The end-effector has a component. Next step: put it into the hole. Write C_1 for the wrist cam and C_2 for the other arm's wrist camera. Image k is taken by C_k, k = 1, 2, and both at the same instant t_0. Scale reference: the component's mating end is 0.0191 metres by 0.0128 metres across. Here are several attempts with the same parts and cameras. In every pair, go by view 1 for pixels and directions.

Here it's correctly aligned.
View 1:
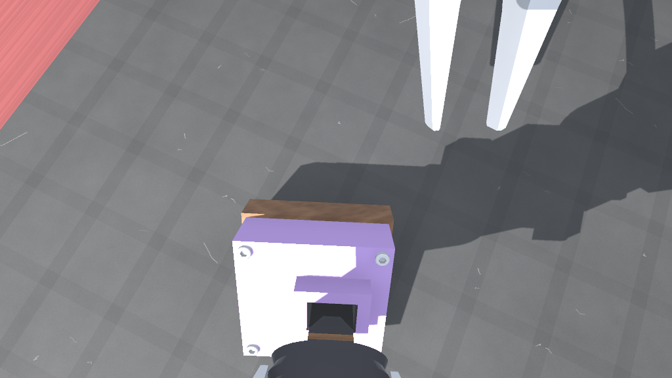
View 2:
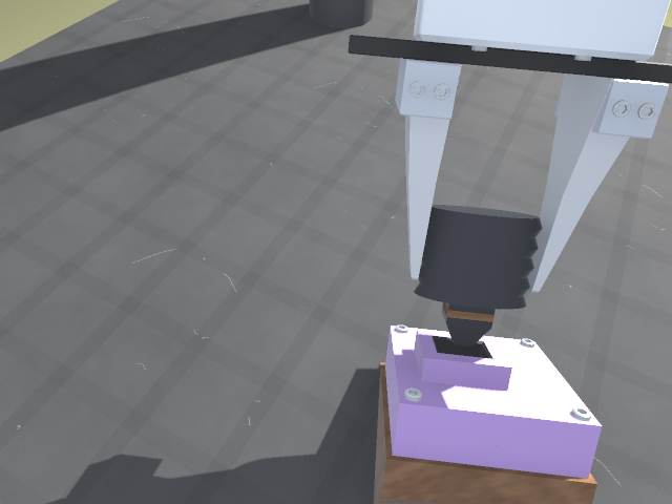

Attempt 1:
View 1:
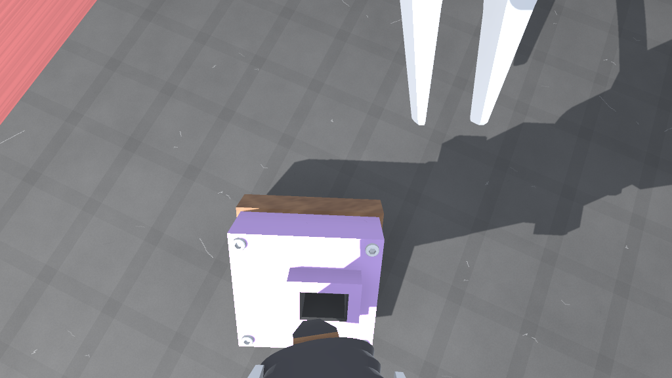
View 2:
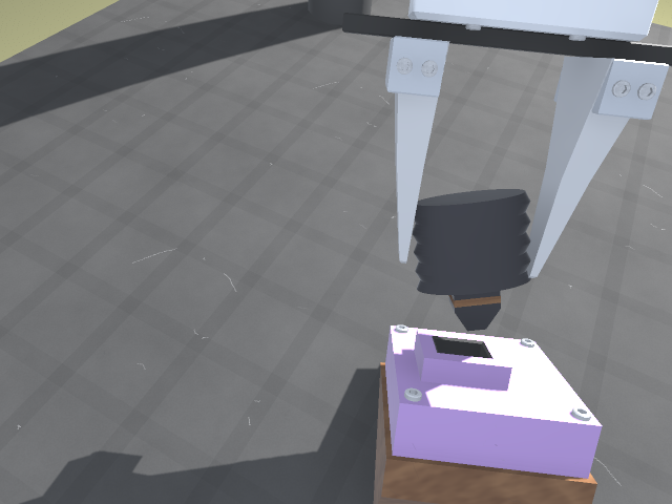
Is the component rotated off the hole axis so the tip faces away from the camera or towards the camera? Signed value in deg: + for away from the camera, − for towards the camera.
+5
